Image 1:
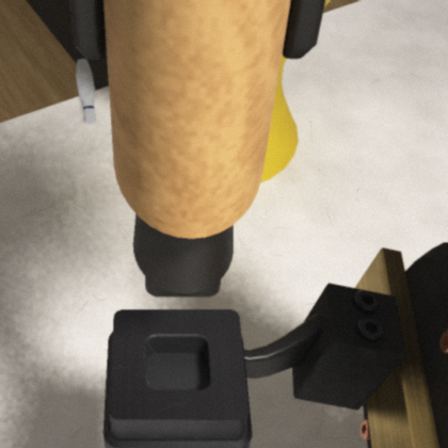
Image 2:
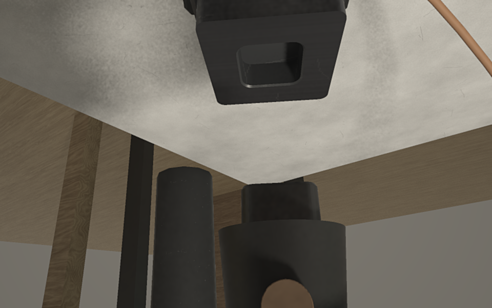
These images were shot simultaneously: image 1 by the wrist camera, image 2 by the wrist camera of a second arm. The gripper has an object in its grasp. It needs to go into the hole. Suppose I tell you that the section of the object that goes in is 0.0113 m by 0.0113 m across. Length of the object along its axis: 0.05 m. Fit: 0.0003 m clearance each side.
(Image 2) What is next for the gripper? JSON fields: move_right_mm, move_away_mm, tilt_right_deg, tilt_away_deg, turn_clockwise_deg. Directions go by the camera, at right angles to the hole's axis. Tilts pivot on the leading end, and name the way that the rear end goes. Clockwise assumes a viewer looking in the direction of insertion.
{"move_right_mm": 0.0, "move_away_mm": 0.0, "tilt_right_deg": 0, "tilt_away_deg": 0, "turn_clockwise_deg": 0}
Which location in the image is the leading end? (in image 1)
(181, 270)
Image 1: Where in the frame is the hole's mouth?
(177, 361)
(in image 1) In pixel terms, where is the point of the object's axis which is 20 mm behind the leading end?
(186, 168)
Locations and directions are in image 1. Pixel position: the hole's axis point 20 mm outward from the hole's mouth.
(180, 291)
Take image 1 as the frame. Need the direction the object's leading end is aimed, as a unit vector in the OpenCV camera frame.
[0.01, 0.61, 0.79]
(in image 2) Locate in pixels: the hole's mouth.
(270, 67)
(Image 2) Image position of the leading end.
(278, 193)
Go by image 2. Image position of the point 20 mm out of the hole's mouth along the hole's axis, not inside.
(276, 164)
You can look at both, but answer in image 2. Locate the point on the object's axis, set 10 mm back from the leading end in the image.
(282, 259)
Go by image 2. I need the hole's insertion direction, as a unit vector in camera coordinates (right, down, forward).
[-0.02, -0.91, 0.41]
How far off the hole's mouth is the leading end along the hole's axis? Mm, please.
25.1 mm
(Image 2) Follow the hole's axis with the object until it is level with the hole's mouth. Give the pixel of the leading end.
(270, 67)
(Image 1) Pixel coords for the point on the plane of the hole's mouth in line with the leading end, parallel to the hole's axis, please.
(177, 361)
